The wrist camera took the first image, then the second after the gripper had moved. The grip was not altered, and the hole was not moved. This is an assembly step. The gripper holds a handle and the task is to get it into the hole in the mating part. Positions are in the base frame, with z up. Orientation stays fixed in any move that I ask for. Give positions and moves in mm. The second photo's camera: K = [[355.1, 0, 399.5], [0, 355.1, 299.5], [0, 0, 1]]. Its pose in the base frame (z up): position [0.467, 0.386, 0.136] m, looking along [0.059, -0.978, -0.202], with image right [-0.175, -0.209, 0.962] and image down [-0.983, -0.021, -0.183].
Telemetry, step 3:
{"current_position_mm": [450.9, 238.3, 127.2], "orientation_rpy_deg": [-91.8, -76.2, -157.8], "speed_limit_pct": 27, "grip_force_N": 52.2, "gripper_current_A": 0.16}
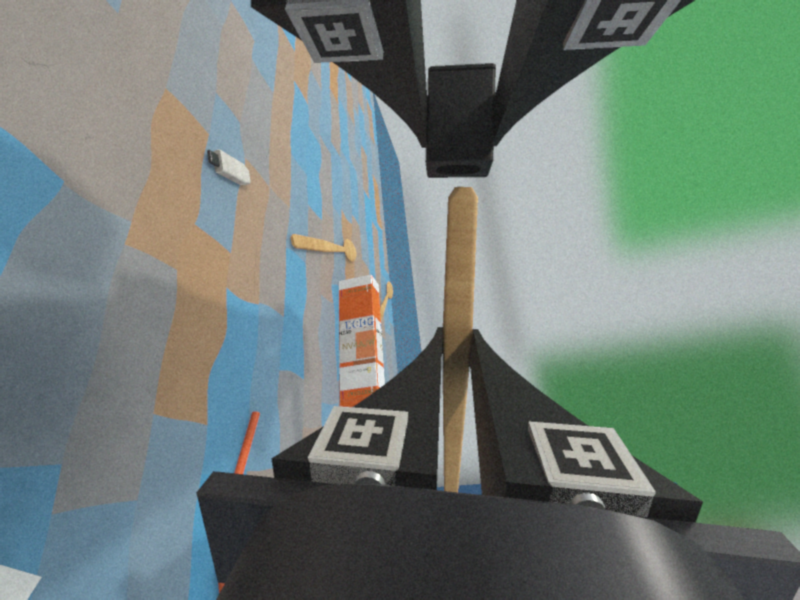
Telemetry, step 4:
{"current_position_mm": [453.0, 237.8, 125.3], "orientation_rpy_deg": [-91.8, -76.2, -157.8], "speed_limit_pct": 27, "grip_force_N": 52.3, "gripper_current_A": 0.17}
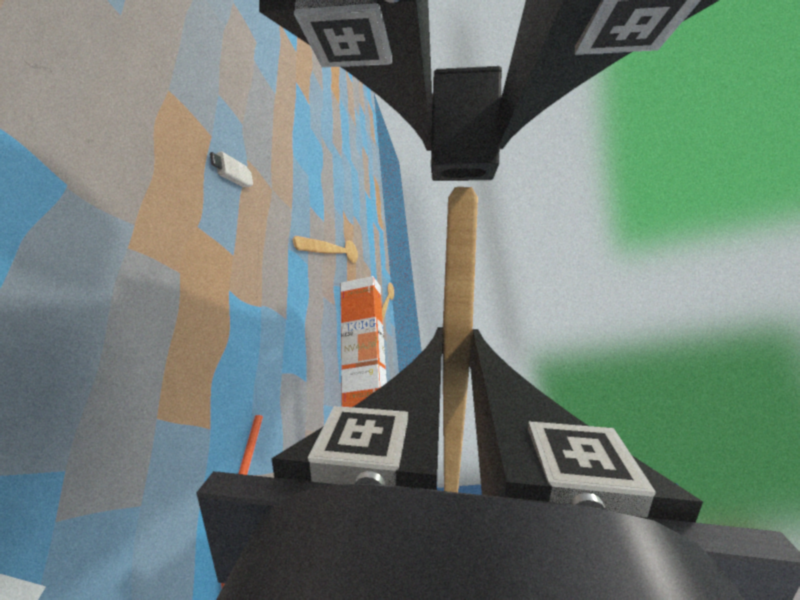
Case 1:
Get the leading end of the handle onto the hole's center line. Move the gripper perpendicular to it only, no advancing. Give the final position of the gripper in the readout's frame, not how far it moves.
[453.0, 234.9, 125.1]
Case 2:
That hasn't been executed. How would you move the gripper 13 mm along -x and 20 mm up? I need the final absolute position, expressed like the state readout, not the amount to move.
[440.0, 237.8, 145.3]
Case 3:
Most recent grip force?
52.3 N
